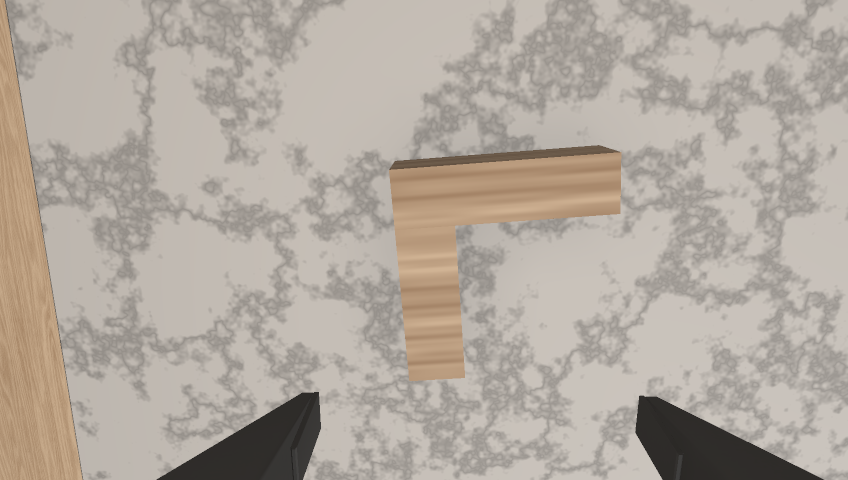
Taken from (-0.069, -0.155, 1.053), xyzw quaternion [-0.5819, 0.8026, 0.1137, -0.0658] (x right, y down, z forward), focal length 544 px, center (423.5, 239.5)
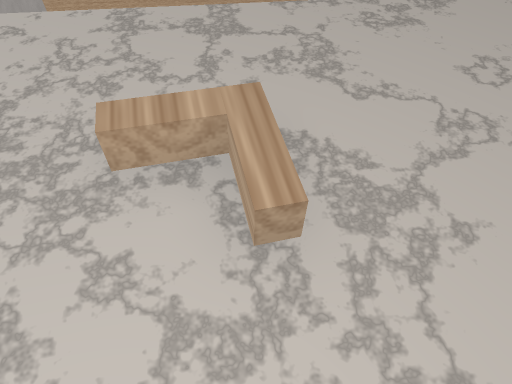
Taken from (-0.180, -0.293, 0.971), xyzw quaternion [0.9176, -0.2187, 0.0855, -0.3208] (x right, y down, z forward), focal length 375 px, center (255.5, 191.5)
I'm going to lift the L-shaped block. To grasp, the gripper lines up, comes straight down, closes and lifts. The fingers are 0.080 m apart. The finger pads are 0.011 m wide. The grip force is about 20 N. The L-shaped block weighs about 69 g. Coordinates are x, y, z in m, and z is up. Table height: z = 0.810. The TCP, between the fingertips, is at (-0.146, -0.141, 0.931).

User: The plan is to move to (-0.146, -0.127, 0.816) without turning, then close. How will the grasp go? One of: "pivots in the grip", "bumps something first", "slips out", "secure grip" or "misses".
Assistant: secure grip
